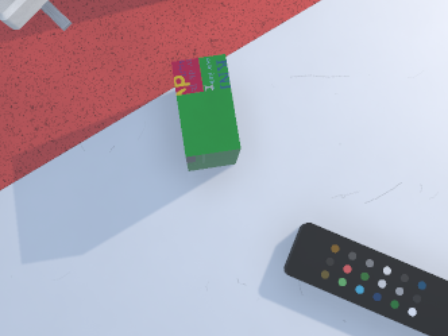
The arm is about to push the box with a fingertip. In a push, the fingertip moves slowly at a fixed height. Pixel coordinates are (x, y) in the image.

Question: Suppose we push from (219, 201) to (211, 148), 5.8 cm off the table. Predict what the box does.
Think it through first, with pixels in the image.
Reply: In the image, it goes mostly up.
The center of mass is at (205, 116).
The push's line passes through the center of mass.
Pushing up, through the center of mass, slides it with almost no turn.
Answer: It slides along with almost no turn.
